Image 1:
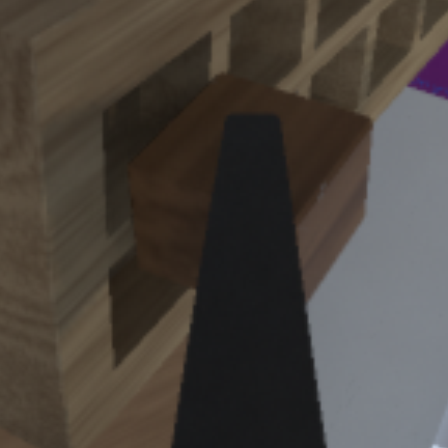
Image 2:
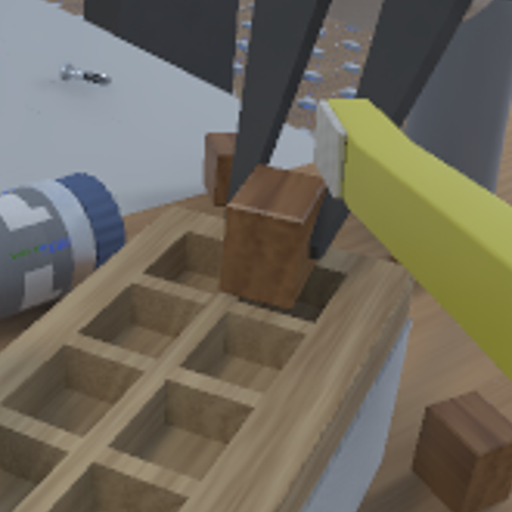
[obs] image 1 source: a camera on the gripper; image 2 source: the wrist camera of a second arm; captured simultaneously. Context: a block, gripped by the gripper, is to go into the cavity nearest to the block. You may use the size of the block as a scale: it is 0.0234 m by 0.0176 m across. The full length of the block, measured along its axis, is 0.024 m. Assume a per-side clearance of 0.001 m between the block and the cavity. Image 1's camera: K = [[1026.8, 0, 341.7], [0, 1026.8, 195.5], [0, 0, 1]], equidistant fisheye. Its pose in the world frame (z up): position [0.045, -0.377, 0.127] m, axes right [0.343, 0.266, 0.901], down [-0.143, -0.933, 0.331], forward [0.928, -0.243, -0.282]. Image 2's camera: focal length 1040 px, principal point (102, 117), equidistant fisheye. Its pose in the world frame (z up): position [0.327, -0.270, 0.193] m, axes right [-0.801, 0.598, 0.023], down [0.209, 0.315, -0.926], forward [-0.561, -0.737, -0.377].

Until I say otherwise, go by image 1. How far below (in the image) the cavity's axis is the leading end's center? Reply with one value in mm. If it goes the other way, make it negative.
3.6
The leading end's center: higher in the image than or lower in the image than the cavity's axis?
lower
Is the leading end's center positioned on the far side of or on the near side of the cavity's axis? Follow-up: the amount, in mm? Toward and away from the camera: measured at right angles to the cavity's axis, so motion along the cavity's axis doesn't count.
5.0 mm to the far side
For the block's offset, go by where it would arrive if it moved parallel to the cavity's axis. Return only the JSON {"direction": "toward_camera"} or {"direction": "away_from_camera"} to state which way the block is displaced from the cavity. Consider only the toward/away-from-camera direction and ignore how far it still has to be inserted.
{"direction": "away_from_camera"}
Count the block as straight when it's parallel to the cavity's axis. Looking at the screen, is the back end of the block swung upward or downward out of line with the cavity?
upward
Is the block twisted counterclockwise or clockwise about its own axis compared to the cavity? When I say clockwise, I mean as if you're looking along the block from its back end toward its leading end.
counterclockwise
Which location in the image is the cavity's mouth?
(160, 131)
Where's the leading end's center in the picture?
(176, 166)
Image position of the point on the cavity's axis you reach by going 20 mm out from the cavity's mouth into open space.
(293, 180)
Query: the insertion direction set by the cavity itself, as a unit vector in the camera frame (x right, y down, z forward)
[-0.90, -0.33, 0.28]
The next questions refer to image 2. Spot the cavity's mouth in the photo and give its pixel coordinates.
(293, 287)
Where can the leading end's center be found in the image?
(269, 277)
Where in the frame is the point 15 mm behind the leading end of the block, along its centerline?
(275, 223)
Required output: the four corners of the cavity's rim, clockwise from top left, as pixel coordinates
(275, 254), (348, 274), (314, 323), (235, 300)
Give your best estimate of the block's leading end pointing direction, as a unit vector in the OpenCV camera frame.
[-0.03, 0.92, 0.40]
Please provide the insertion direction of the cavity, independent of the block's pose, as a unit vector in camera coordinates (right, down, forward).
[-0.02, 0.93, 0.38]
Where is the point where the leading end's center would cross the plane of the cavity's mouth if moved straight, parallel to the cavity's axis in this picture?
(268, 283)
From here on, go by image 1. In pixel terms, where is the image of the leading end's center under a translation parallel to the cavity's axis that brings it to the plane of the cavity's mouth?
(166, 162)
